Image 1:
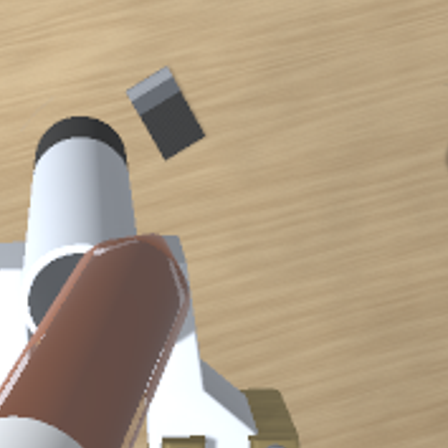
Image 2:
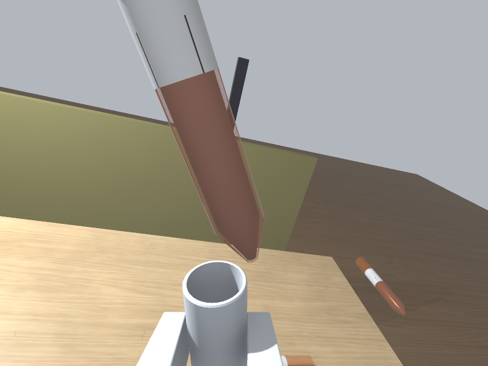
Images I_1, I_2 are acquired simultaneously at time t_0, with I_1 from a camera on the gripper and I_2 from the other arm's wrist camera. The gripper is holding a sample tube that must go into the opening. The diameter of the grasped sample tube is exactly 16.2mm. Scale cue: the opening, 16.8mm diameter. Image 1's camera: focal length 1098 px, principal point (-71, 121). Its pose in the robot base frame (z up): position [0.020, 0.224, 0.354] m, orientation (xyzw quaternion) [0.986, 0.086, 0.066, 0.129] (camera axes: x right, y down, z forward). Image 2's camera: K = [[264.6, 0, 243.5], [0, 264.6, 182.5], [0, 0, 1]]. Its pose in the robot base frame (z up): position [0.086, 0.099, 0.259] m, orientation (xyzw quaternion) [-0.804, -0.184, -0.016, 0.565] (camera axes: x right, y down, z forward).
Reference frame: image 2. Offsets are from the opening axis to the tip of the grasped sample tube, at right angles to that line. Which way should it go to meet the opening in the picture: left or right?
Left
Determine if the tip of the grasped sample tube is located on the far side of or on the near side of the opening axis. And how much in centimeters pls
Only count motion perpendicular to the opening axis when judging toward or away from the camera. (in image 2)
Far side, 0.89 cm
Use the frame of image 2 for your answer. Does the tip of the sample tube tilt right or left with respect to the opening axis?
Right
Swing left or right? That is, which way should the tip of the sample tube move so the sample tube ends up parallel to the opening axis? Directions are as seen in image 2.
Left
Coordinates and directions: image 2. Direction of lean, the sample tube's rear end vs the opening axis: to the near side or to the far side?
Near side
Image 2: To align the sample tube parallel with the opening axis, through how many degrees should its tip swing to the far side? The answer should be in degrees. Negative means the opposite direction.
-2
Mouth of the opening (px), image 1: (82, 302)
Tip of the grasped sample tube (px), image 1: (154, 245)
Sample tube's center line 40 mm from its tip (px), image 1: (78, 392)
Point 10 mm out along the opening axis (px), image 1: (83, 333)
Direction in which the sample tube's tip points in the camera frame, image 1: [0.40, -0.34, 0.85]
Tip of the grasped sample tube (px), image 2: (251, 258)
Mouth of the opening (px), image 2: (215, 280)
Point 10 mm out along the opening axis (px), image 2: (213, 252)
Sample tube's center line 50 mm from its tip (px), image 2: (197, 109)
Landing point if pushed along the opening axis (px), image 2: (251, 260)
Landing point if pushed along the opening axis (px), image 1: (154, 243)
